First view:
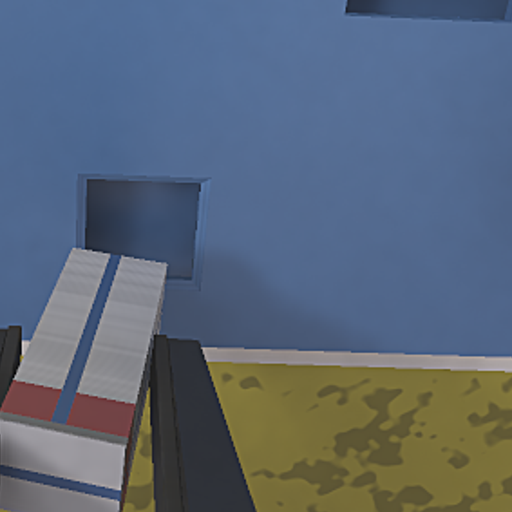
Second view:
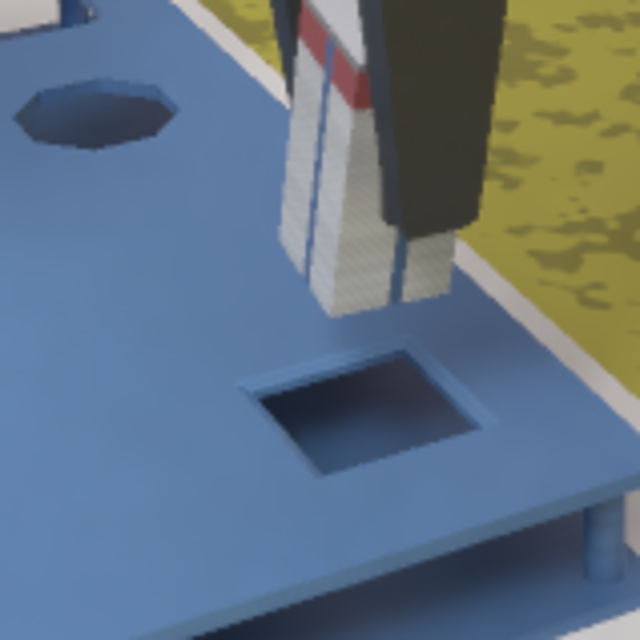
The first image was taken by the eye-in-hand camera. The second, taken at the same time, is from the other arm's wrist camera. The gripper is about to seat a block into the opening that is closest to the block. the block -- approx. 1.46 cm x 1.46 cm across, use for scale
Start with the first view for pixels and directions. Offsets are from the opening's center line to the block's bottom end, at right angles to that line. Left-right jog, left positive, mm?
-4.3 mm
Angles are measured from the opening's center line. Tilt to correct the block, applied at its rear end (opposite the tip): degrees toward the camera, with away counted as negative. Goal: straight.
2.2°
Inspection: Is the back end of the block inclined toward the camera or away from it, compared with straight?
The back end is inclined 2.2° away from the camera.
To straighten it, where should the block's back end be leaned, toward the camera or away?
It should be leaned toward the camera.
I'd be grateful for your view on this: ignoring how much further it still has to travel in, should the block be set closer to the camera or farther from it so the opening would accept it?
farther
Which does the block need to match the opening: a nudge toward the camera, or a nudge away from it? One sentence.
It needs a nudge away from the camera.
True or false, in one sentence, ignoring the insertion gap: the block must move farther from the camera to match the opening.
True, it must move farther from the camera.
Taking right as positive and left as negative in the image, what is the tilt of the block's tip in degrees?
10.9°
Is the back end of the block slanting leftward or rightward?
It slants leftward.
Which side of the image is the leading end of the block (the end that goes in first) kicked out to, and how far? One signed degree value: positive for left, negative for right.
-10.9°
